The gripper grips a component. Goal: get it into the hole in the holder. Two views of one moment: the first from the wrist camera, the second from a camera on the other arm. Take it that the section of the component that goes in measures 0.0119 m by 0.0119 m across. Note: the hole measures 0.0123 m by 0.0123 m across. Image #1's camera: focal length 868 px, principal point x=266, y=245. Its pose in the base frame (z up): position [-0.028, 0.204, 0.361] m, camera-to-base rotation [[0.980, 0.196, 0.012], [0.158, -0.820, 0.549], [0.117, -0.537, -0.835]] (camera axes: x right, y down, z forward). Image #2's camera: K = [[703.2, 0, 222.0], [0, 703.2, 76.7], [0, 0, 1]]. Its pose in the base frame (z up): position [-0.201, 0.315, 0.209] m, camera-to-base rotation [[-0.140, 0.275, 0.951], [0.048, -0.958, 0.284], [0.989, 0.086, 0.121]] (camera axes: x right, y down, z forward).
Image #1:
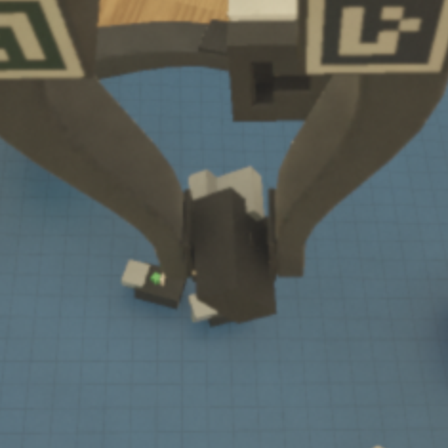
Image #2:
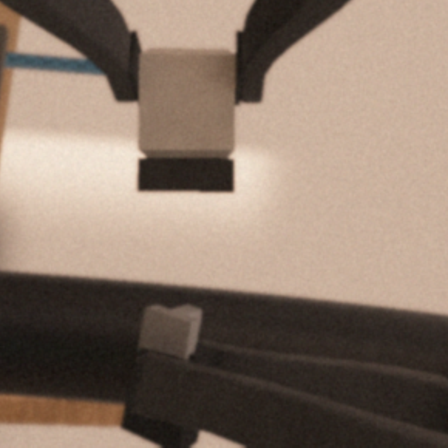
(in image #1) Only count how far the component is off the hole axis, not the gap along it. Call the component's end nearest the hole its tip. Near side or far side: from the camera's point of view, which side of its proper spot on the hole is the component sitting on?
Far side
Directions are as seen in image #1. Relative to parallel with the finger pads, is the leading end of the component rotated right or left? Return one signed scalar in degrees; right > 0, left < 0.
-4
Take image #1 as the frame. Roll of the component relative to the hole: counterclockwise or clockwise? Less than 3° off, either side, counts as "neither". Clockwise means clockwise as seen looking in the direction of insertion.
Counterclockwise
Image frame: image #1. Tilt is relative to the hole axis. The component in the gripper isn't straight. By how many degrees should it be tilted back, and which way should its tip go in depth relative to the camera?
10°, tip away from the camera
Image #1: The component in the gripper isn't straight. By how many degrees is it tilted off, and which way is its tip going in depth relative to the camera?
10°, tip toward the camera
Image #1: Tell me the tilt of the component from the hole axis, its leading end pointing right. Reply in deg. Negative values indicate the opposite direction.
-4
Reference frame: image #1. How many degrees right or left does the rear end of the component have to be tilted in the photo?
4° left.
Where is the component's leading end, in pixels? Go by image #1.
x=230, y=178
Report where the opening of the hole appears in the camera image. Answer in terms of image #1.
x=281, y=84
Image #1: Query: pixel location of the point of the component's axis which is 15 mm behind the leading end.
x=234, y=246
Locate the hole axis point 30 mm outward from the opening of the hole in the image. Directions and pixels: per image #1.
x=282, y=191
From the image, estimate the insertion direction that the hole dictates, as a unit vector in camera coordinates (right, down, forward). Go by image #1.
[0.00, -0.81, 0.59]
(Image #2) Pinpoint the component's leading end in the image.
x=181, y=310
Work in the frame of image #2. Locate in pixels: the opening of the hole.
x=188, y=191
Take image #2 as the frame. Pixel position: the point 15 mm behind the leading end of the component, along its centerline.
x=169, y=378
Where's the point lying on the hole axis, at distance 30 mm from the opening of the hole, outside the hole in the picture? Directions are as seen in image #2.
x=186, y=318
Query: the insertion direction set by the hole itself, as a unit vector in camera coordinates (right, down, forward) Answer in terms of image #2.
[0.01, -0.99, 0.13]
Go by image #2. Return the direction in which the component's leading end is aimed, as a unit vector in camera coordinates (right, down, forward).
[0.18, -0.98, 0.06]
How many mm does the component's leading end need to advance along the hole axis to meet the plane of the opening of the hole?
26.2 mm
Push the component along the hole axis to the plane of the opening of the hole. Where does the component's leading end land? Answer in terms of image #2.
x=183, y=192
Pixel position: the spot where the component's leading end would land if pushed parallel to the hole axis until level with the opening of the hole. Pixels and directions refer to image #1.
x=233, y=87
